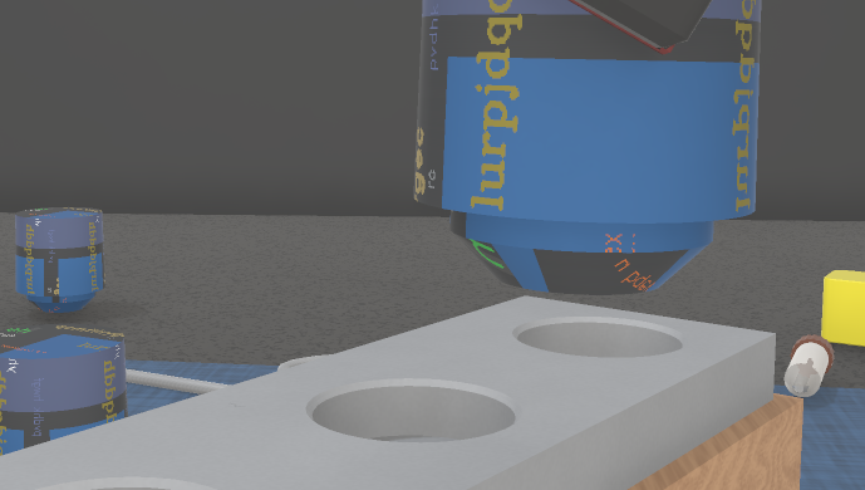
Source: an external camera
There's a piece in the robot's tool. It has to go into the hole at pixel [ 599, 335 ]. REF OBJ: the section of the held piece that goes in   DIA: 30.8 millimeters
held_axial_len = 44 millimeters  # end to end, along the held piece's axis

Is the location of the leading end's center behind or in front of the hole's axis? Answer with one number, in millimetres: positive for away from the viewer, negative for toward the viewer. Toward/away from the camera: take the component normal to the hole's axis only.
-87
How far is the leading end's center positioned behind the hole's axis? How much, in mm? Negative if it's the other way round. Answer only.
-87
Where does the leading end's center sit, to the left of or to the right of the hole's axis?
Left
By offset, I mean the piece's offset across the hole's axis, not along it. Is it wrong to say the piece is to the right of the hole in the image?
Yes
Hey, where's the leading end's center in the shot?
[577, 279]
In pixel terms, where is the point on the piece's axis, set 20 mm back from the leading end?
[583, 111]
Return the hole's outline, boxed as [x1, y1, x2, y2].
[518, 317, 682, 356]
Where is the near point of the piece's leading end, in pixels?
[576, 294]
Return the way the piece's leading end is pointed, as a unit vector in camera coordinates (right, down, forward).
[-0.02, 0.99, 0.11]
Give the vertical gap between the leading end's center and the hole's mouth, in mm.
28
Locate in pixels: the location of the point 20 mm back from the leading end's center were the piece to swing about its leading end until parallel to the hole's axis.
[581, 111]
